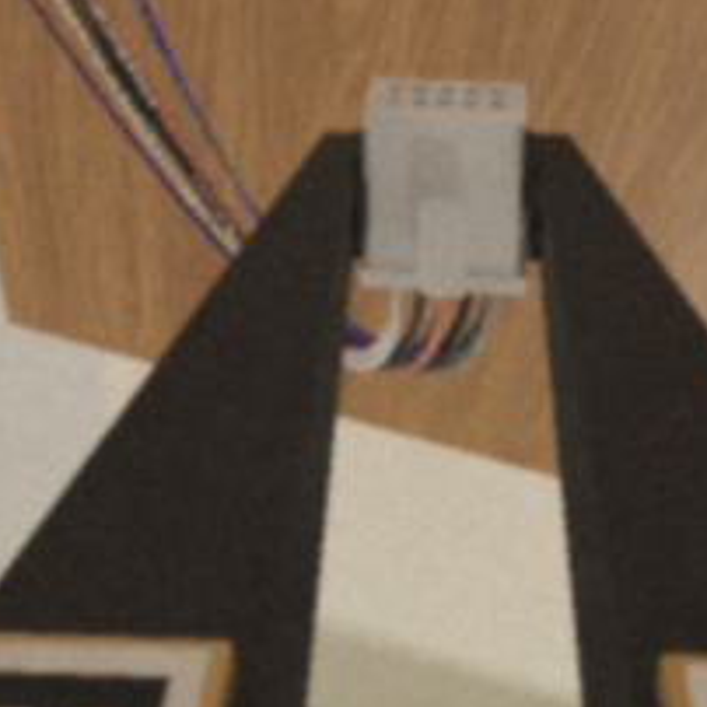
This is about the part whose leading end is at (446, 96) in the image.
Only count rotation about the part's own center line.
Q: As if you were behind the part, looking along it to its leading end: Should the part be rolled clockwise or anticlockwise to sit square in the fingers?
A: clockwise
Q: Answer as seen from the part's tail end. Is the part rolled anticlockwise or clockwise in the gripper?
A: anticlockwise
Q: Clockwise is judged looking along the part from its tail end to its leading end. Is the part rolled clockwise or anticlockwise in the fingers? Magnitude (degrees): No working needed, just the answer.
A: 3.9° anticlockwise
